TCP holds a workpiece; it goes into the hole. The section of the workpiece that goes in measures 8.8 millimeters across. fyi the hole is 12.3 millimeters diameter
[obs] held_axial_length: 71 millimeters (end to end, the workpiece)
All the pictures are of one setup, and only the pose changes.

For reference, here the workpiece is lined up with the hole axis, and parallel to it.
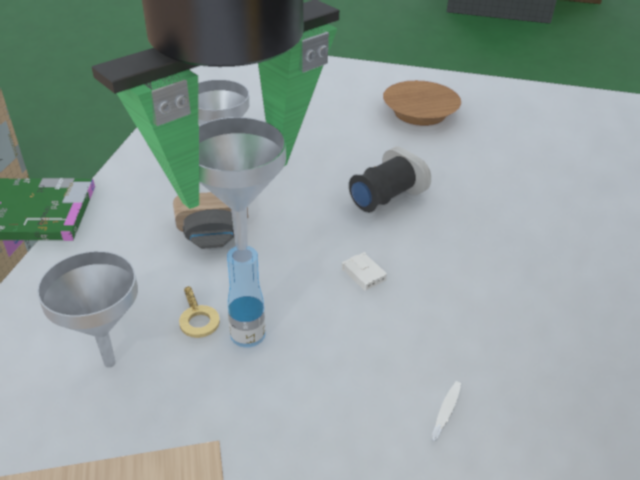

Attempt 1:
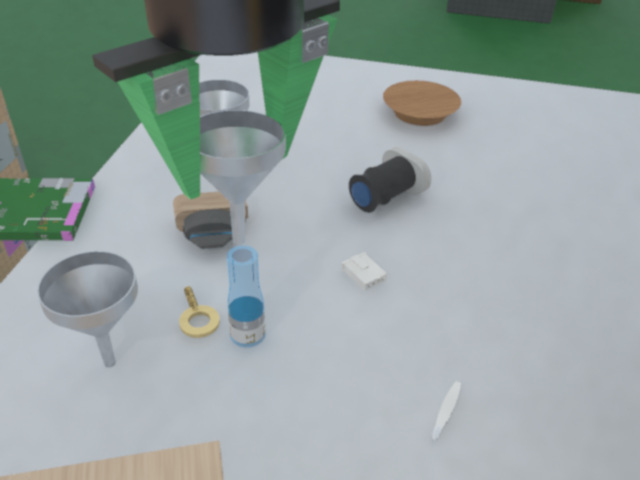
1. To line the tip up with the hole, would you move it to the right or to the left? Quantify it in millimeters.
Right, 1.3 mm
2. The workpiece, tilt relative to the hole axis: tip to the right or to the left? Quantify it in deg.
Left, 1.2°
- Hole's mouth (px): (242, 255)

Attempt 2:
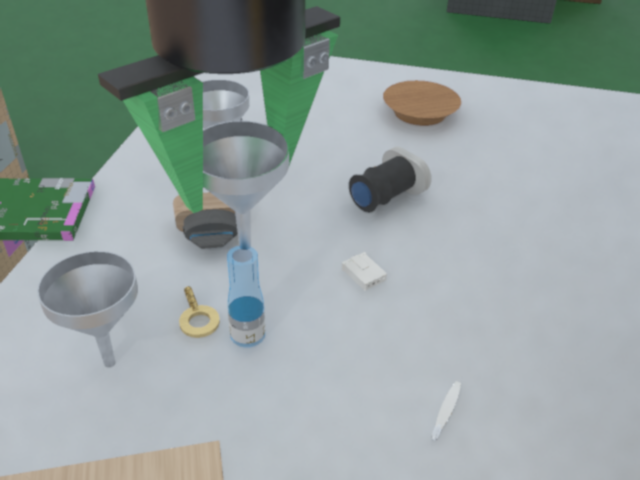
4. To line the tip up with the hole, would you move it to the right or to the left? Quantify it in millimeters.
Left, 2.1 mm
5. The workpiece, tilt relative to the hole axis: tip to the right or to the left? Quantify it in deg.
Right, 0.1°
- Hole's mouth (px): (242, 255)

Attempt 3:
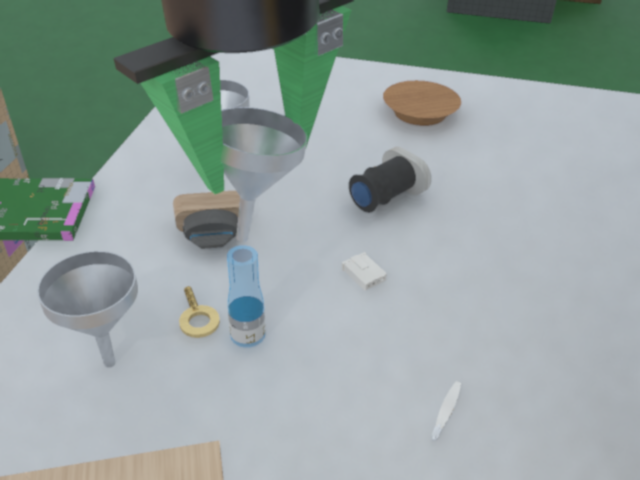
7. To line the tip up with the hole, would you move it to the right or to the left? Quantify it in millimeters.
Left, 0.6 mm
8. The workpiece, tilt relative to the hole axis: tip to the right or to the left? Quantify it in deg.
Left, 9.7°
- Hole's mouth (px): (242, 255)

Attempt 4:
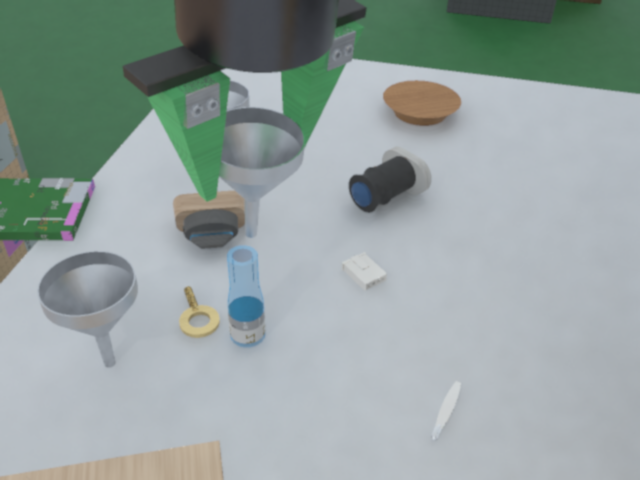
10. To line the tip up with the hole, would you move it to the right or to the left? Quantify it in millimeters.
Left, 6.0 mm
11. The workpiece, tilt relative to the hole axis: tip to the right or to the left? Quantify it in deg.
Left, 3.4°
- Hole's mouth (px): (242, 255)

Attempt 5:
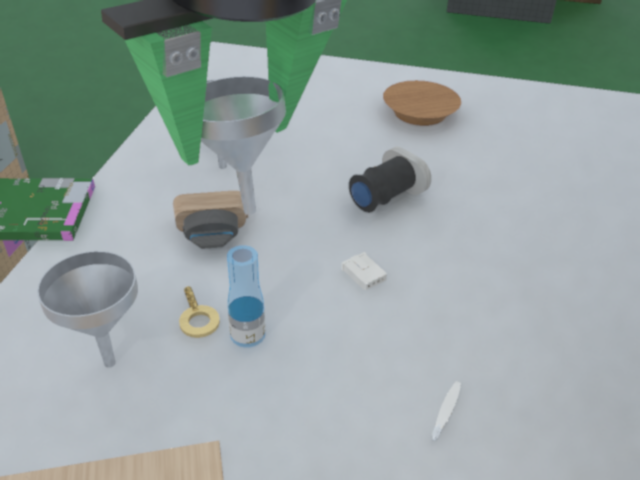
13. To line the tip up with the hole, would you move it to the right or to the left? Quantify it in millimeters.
Left, 6.2 mm
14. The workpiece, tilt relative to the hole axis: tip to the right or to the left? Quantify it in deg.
Right, 4.7°
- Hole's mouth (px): (242, 255)

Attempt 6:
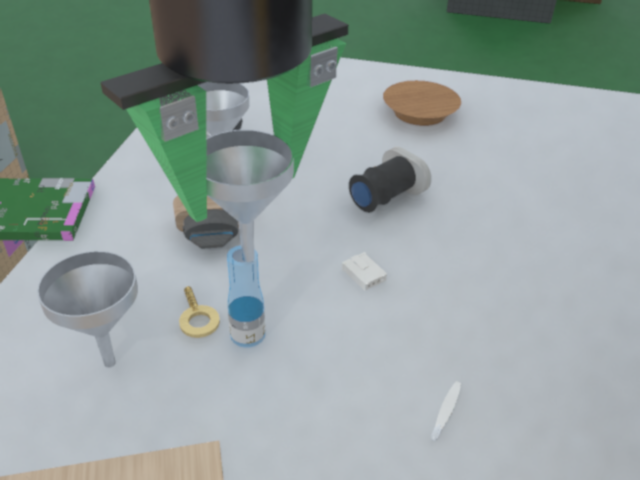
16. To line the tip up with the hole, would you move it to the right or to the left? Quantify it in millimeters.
Left, 3.4 mm
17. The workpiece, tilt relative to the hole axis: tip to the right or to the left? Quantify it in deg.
Left, 0.1°
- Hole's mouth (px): (242, 255)

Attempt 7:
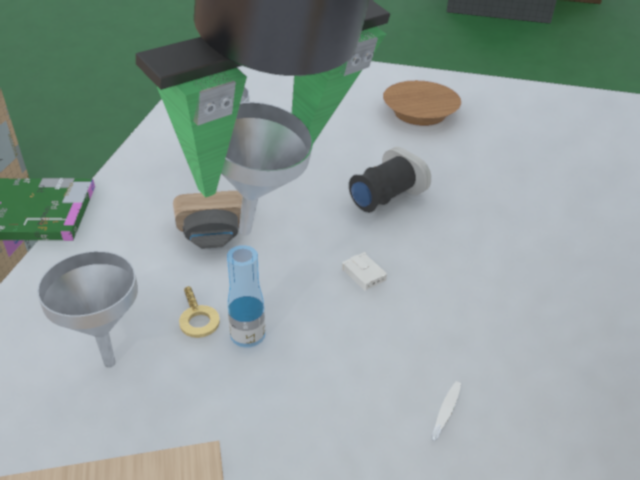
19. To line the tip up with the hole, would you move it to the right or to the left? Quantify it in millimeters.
Left, 2.5 mm
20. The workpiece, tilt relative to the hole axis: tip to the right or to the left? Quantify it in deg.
Left, 8.6°
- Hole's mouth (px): (242, 255)
